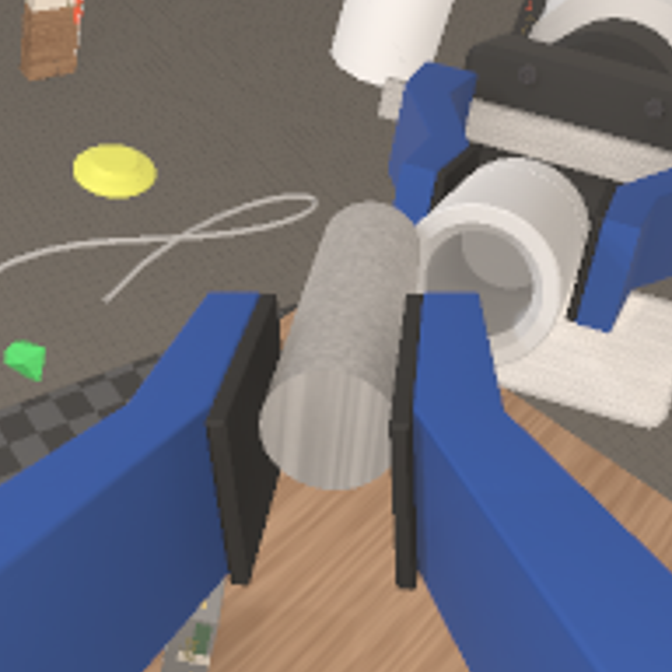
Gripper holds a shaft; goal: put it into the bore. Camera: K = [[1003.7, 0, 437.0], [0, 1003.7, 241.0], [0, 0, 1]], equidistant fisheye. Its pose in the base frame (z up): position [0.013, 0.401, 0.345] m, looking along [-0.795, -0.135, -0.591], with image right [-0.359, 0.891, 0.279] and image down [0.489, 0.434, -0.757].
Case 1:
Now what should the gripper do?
Tilt the shaft's back end 14° to the left and 5° toward the top of the picture, pivoting on its leading end. Move the shaft 15.6 mm to the right and 5.5 mm toward the bottom of the picture. Then push it straight in.
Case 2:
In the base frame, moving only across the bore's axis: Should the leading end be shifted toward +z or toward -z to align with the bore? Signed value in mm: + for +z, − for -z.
0.7
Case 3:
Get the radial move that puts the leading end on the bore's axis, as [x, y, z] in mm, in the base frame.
[-0.4, 16.5, 0.7]
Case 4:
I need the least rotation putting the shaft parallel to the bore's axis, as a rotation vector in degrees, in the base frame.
[4, 0, -14]
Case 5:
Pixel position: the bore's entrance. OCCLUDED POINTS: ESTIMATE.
(476, 288)
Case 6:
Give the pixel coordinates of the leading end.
(371, 248)
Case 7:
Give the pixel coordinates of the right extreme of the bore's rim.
(531, 293)
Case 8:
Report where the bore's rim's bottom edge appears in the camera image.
(475, 340)
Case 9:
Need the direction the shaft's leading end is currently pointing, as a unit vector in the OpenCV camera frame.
[0.03, -0.37, 0.93]
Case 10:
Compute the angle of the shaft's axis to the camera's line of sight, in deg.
23
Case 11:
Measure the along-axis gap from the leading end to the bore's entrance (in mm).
2.0
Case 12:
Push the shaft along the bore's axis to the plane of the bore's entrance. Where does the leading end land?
(375, 244)
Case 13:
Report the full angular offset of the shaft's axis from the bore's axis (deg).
14
